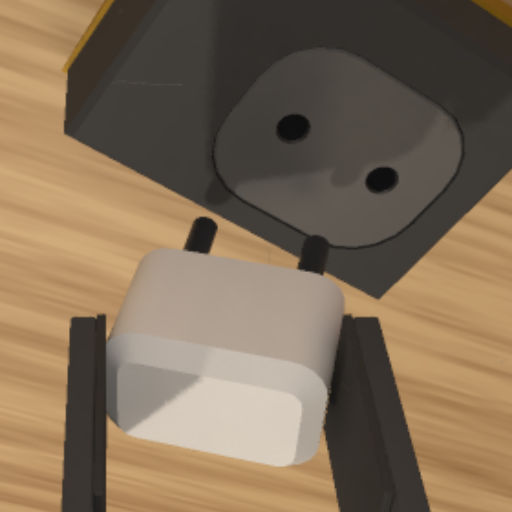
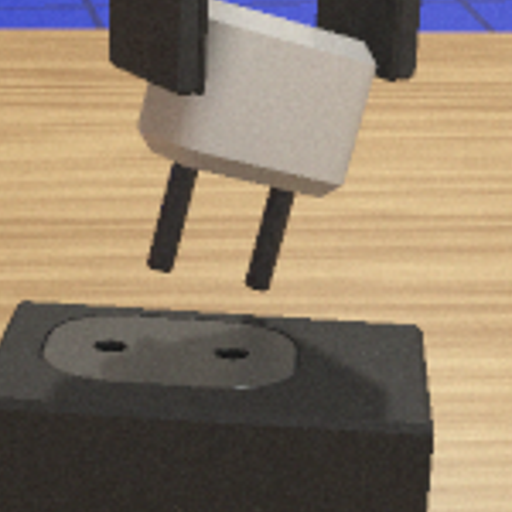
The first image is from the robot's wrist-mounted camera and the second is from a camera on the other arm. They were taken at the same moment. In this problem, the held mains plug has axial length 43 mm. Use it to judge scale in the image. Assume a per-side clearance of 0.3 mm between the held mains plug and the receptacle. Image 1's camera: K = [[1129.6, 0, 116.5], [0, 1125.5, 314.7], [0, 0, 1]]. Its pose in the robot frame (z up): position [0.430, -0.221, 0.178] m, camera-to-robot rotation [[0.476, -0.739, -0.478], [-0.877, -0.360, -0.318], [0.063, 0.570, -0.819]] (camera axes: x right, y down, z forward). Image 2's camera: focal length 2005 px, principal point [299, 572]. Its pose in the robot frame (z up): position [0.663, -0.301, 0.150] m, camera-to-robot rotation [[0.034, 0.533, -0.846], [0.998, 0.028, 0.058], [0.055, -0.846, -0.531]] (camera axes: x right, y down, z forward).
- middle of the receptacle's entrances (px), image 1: [338, 155]
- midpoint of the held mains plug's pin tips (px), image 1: [260, 234]
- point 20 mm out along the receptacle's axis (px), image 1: [357, 225]
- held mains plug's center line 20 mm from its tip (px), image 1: [237, 310]
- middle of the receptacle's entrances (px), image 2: [170, 349]
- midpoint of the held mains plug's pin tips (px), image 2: [208, 279]
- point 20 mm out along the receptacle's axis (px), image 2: [174, 225]
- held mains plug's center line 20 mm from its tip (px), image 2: [240, 159]
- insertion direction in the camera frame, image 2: [-0.06, 0.90, 0.43]
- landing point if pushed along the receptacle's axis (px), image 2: [206, 319]
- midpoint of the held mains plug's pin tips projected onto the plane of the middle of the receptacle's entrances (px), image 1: [257, 211]

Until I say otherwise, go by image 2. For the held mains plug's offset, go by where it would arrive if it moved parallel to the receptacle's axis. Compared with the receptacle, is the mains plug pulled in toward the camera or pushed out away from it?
Pushed out

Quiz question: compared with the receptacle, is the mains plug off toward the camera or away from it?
Away from it

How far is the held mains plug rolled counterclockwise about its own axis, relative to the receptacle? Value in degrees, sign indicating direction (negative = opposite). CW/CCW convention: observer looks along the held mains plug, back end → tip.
32

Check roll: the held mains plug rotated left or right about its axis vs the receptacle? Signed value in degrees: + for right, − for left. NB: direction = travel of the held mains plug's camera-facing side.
32

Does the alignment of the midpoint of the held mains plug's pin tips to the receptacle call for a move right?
no

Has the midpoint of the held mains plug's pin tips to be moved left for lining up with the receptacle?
yes

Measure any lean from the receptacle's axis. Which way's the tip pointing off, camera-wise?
Toward the camera.

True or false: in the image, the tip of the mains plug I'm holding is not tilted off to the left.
False

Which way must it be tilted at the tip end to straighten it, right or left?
right

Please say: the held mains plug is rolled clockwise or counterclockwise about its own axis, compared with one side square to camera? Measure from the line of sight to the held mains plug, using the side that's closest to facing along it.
counterclockwise

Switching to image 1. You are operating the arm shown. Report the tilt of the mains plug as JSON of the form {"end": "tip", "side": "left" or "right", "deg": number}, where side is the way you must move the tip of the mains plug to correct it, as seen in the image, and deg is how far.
{"end": "tip", "side": "left", "deg": 16}
